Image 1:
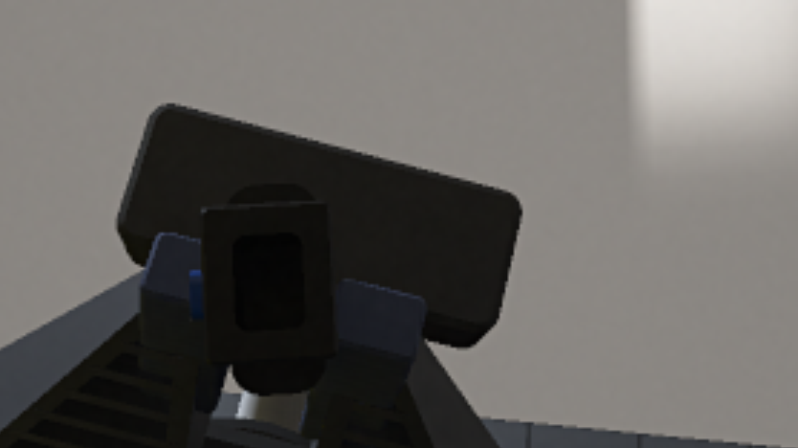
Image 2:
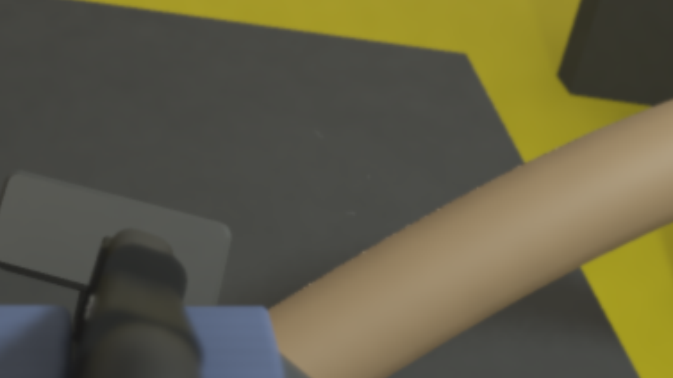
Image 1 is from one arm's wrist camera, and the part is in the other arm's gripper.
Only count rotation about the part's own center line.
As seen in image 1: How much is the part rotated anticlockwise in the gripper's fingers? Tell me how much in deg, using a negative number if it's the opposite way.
18

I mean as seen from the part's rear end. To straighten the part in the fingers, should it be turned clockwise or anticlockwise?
Anticlockwise

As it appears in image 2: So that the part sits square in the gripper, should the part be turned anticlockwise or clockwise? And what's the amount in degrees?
18 degrees anticlockwise
